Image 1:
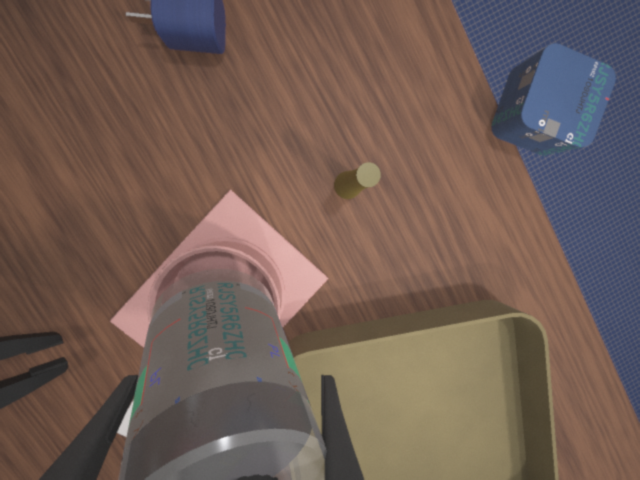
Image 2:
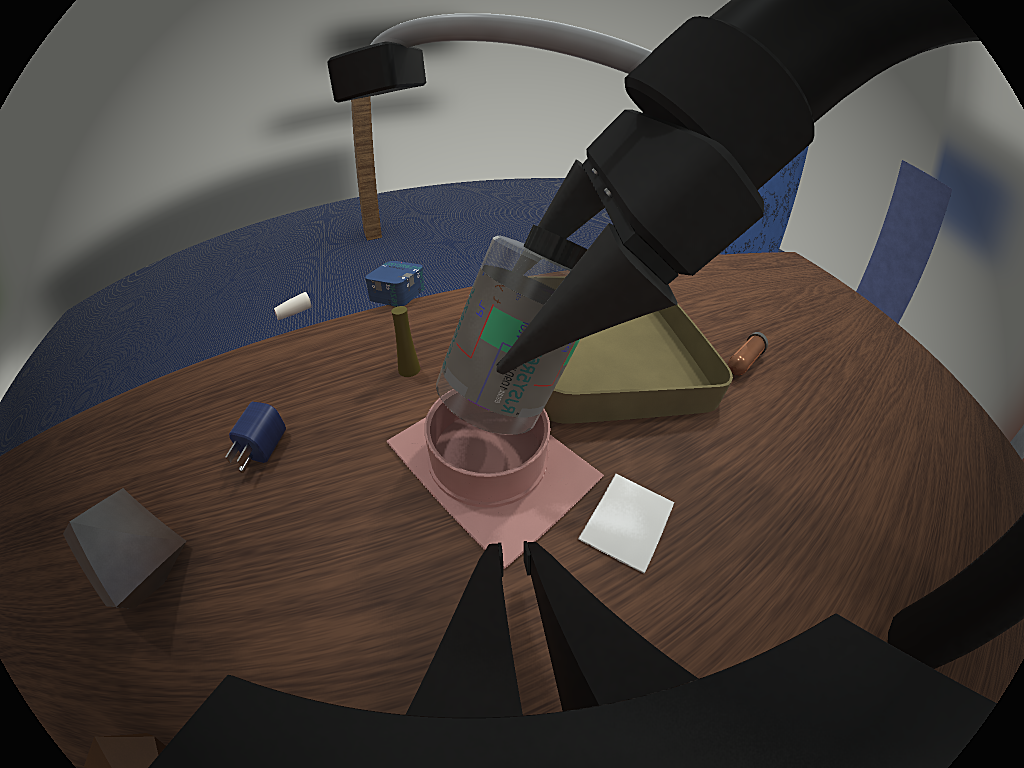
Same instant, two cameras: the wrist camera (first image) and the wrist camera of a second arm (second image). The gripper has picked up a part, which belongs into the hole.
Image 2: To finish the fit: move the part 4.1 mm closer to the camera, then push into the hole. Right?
No. Tilt the part's tail end 22° left and 14° closer to the camera, pivoting on its leading end. Then make that move, and push it straight in.

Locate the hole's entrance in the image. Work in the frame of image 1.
[214, 310]

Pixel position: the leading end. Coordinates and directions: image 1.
[215, 316]

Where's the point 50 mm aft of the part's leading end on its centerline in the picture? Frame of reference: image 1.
[222, 396]

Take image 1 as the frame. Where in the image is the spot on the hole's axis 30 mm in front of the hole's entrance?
[198, 330]

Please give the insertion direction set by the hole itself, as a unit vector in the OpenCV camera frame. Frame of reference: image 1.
[-0.09, -0.09, 0.99]

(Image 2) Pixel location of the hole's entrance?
[487, 423]

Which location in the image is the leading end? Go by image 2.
[486, 402]

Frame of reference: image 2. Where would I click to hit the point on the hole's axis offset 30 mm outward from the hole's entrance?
[486, 386]

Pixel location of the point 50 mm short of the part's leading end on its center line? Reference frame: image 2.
[520, 325]

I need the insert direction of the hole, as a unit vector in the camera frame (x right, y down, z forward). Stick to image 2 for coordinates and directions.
[-0.04, 0.74, 0.67]

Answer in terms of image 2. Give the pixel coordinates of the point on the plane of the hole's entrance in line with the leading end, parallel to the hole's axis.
[486, 418]

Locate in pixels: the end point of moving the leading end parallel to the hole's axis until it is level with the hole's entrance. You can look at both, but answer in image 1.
[221, 308]

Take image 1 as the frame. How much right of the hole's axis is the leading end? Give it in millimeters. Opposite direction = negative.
4.0

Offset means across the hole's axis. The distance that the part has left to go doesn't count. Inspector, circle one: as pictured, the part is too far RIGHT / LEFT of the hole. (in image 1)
Right
